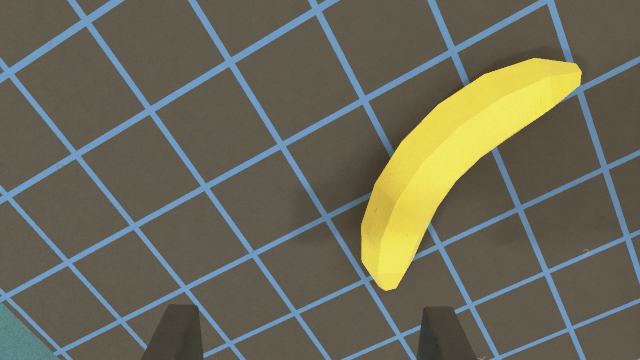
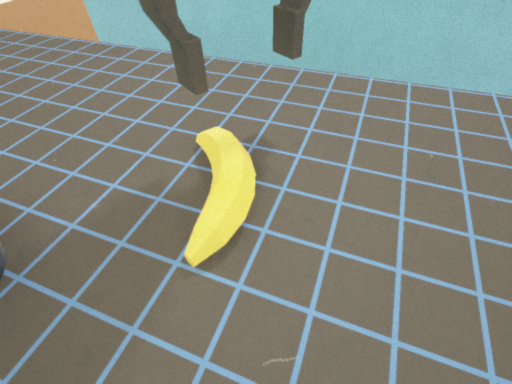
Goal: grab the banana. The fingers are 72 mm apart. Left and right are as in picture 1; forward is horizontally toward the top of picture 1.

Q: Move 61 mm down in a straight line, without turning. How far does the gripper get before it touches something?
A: About 34 mm
